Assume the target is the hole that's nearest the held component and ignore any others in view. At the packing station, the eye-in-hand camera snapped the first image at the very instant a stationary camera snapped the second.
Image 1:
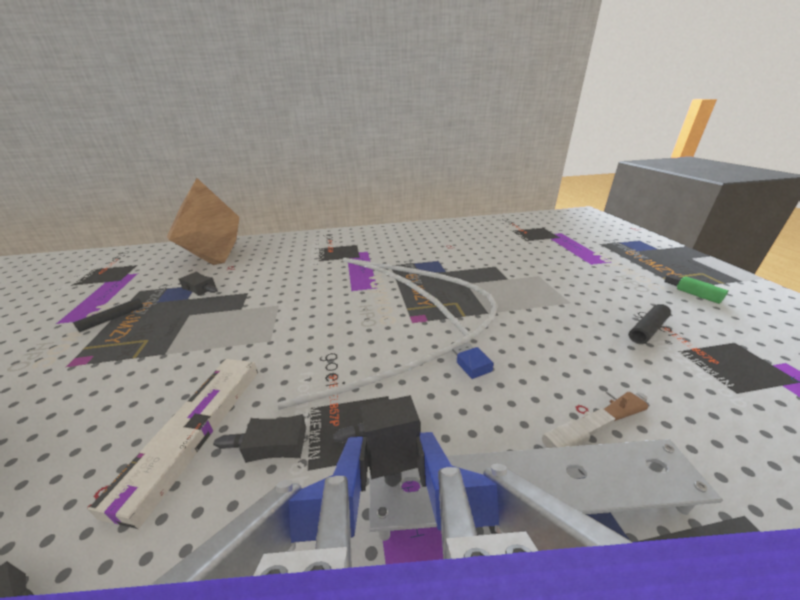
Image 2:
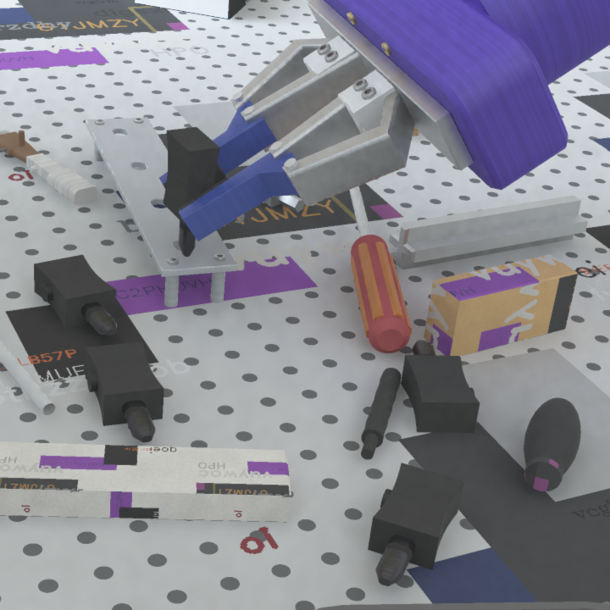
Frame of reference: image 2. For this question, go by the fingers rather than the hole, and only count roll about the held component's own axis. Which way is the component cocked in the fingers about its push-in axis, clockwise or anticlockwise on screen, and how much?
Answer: anticlockwise, 10°
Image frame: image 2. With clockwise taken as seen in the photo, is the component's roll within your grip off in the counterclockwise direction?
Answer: Yes
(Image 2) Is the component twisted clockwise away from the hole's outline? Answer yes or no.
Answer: No
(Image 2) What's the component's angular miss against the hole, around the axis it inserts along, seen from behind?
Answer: 10 degrees counterclockwise
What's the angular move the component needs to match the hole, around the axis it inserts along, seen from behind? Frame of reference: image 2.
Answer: 10 degrees clockwise
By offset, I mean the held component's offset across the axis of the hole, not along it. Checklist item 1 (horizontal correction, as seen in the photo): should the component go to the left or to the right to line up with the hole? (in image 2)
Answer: Left
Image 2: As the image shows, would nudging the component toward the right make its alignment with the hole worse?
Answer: Yes
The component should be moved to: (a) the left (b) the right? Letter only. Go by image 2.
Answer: a
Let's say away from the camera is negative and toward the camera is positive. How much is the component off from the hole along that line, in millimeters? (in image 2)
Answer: +8 mm
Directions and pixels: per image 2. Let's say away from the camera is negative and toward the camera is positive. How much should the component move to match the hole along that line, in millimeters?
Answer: -8 mm
